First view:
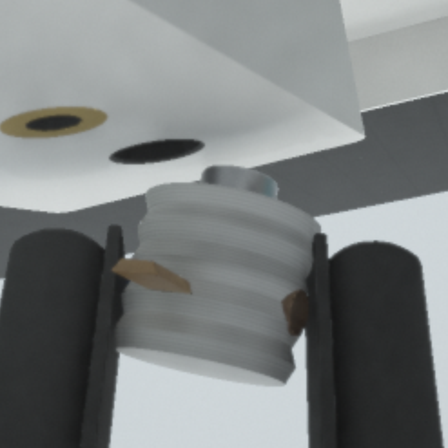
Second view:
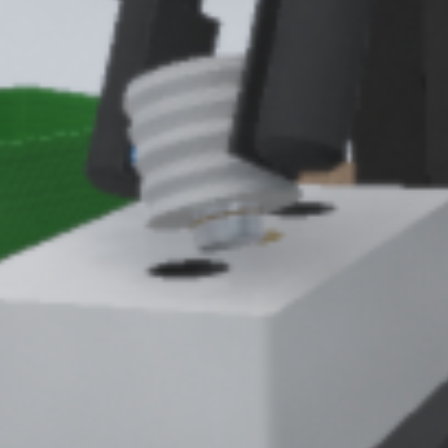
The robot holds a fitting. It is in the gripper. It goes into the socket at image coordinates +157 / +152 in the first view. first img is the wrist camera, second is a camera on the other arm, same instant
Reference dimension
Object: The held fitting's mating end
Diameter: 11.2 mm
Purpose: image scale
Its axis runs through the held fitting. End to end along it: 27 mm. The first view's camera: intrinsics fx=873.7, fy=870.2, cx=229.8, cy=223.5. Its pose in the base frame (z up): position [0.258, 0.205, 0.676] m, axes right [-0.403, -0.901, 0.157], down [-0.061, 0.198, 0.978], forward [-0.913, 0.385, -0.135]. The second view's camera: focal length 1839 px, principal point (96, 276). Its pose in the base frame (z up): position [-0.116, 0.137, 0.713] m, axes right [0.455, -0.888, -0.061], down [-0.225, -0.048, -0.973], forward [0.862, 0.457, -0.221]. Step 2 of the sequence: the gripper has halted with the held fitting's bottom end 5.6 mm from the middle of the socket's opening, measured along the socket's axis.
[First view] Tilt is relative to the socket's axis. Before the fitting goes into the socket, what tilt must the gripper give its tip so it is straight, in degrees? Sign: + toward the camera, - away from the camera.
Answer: +8°

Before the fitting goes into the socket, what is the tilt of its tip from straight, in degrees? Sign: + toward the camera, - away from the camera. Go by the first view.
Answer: -8°

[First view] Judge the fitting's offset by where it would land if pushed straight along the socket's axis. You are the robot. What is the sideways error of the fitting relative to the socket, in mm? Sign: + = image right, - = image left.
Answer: +11.2 mm

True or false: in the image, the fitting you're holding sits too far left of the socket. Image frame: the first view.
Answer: False

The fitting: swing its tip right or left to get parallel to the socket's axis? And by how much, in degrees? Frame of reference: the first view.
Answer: 21° left

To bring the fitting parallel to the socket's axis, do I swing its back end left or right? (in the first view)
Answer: right
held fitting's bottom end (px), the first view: (240, 178)
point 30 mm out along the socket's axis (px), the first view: (188, 361)
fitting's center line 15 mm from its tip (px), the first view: (219, 279)
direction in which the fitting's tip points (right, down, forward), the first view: [0.20, -0.94, 0.26]
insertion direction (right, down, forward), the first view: [-0.16, -0.98, 0.13]
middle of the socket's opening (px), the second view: (188, 269)
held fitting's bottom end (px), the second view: (231, 244)
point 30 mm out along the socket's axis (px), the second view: (179, 85)
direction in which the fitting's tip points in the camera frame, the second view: [0.18, 0.97, -0.14]
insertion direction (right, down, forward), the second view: [0.06, 0.97, 0.22]
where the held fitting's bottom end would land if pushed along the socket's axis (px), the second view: (232, 279)
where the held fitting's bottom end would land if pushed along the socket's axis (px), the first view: (234, 141)

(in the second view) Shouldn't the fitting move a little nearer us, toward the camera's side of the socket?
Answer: No

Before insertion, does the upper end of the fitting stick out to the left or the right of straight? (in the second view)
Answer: left

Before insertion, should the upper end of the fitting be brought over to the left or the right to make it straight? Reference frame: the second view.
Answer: right
